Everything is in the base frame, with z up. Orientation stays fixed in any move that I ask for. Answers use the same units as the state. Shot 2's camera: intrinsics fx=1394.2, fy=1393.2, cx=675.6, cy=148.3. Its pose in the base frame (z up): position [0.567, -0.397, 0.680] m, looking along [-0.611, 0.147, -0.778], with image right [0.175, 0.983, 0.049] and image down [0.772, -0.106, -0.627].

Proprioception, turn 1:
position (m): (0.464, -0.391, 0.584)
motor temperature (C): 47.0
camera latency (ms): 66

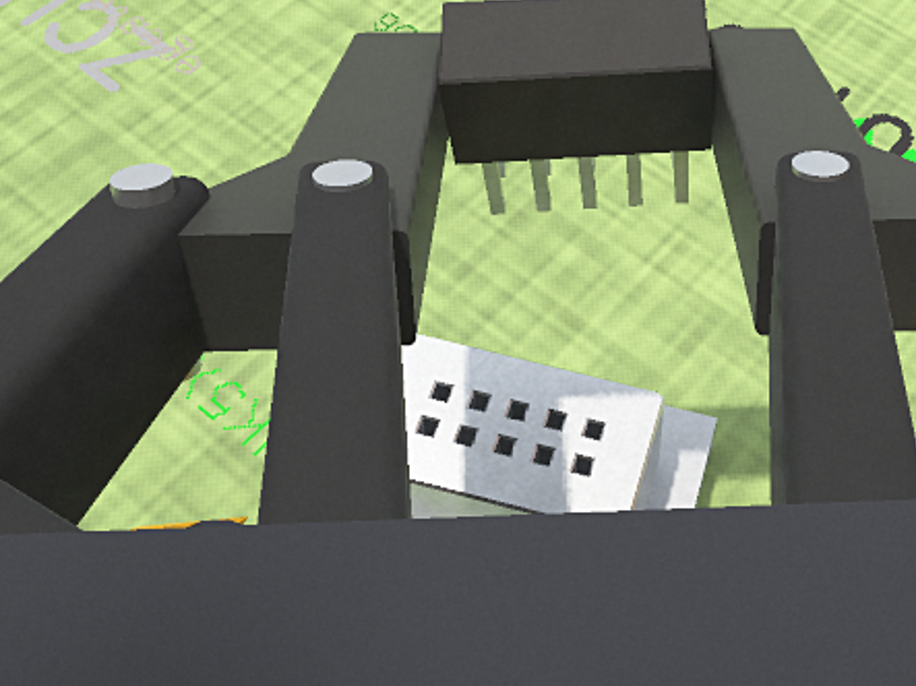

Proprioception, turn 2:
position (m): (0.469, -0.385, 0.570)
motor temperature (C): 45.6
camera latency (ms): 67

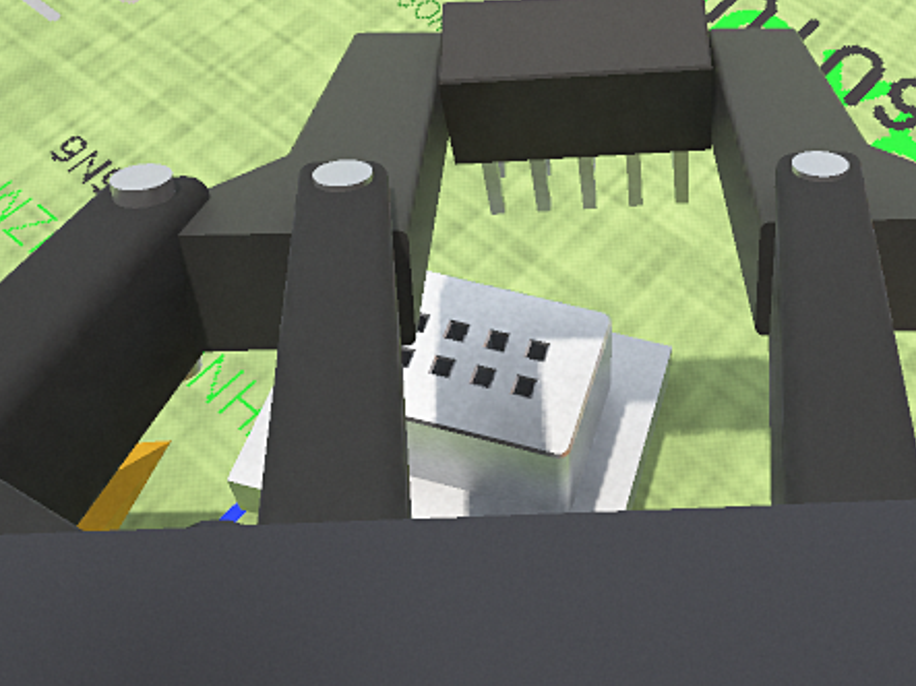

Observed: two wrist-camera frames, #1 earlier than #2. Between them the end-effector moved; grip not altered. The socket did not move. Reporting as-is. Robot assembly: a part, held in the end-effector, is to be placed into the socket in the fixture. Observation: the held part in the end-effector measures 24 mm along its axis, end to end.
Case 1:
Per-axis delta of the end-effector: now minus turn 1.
(0.005, 0.006, -0.014)
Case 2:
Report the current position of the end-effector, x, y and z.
(0.469, -0.385, 0.570)
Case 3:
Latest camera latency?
67 ms
